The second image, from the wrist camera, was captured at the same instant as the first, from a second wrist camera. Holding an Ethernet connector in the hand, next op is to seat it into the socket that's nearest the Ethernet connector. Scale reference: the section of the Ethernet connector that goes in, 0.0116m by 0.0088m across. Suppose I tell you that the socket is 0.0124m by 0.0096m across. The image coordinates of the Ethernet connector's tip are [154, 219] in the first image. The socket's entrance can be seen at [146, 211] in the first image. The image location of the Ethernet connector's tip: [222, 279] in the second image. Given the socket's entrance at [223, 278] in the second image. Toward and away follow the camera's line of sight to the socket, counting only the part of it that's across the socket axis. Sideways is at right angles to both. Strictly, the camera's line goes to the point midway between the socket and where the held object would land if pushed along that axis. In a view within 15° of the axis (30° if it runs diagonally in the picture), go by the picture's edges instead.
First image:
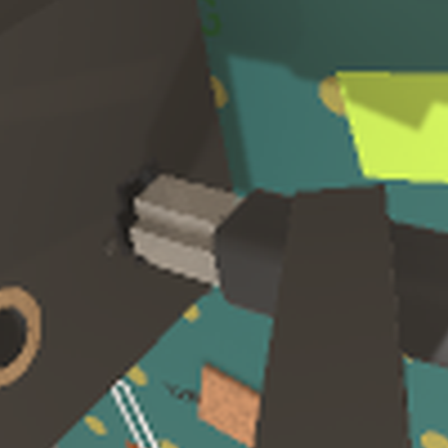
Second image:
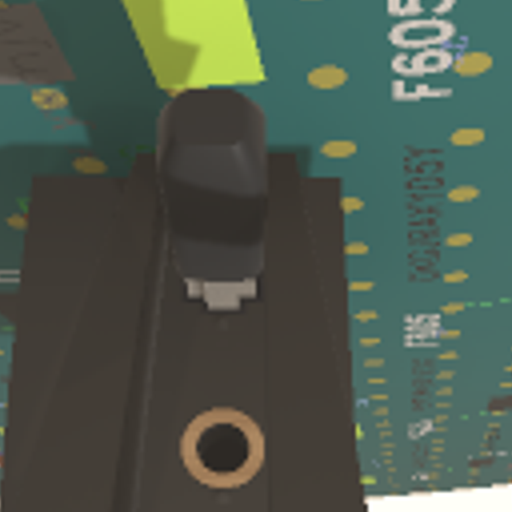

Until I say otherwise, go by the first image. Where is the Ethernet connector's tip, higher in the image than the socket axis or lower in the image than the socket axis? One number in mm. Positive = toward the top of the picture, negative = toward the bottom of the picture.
-0.7

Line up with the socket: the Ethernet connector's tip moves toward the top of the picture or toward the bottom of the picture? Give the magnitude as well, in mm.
Up, 0.7 mm

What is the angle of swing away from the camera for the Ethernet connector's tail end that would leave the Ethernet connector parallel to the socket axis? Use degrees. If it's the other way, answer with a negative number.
-0.4

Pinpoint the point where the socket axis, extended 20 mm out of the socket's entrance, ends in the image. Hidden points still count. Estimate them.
[261, 244]

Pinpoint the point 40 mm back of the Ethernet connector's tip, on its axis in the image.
[409, 290]

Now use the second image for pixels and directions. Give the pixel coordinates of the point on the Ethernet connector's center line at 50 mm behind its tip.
[210, 135]

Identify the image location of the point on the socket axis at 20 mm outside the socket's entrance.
[218, 232]

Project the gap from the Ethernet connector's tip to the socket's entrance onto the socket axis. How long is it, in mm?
2.4 mm

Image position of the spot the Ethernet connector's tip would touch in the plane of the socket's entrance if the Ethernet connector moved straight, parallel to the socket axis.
[223, 284]

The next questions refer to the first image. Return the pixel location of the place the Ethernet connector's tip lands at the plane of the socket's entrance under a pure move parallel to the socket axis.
[141, 215]
